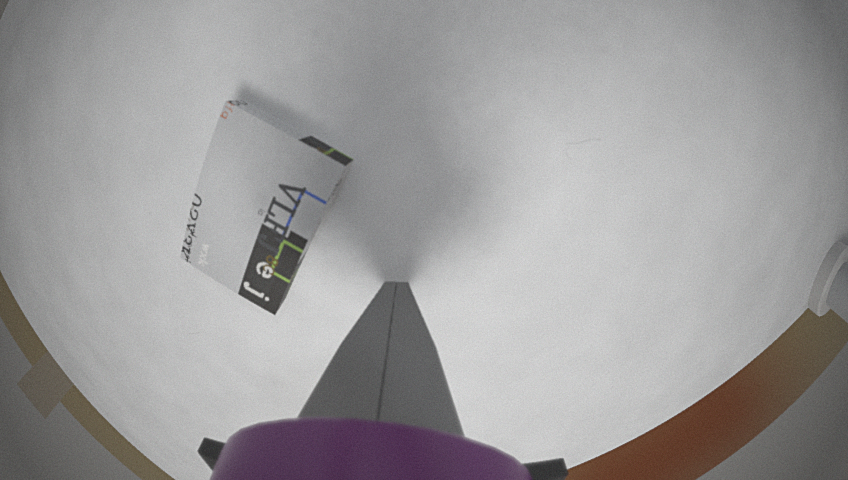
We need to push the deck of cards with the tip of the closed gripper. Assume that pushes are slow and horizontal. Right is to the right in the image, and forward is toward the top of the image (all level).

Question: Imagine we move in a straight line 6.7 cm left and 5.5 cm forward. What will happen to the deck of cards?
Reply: It slides, and turns counterclockwise by about 30° (seen from above).
